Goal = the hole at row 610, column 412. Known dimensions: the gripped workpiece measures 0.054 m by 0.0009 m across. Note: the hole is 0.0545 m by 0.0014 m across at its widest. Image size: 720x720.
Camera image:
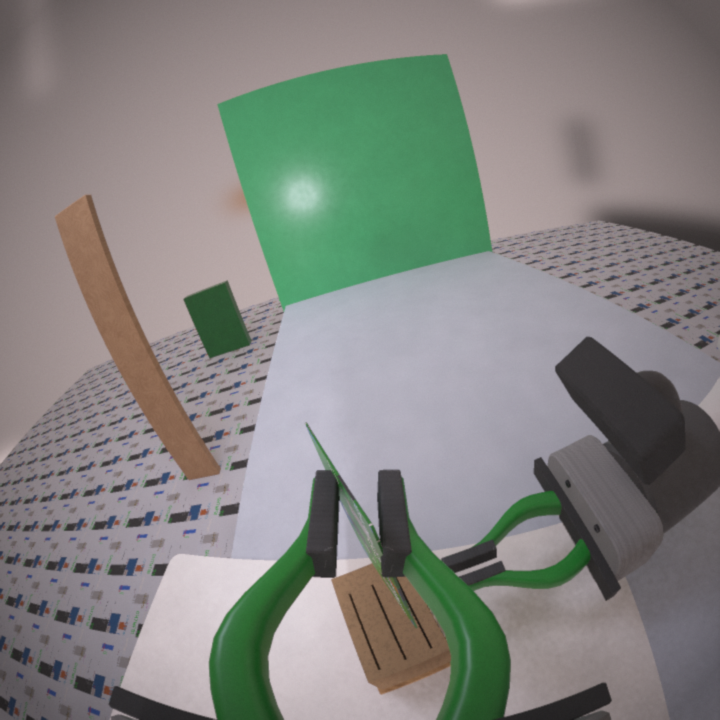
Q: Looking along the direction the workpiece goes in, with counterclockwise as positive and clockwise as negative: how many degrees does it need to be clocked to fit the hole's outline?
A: -7°
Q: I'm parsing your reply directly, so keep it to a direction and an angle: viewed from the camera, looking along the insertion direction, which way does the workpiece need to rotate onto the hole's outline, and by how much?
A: clockwise 7°
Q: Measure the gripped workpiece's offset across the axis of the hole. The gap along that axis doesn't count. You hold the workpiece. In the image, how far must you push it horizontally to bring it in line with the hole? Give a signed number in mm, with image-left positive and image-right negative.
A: -5.6 mm
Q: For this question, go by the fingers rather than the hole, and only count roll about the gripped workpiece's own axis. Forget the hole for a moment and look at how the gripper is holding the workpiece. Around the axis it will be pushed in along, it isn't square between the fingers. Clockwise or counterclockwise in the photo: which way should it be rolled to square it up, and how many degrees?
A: clockwise, 25 degrees
